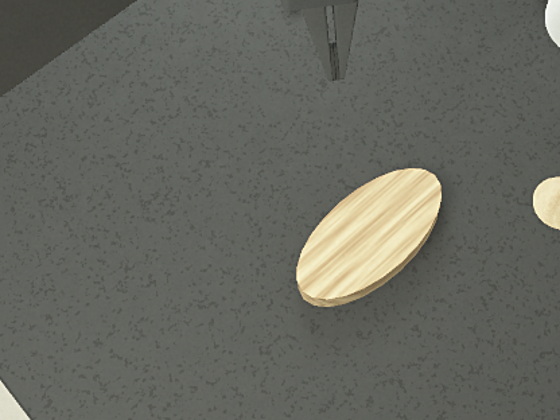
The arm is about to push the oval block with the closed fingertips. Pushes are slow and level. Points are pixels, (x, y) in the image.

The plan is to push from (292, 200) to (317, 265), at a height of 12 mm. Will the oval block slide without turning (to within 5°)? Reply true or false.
false
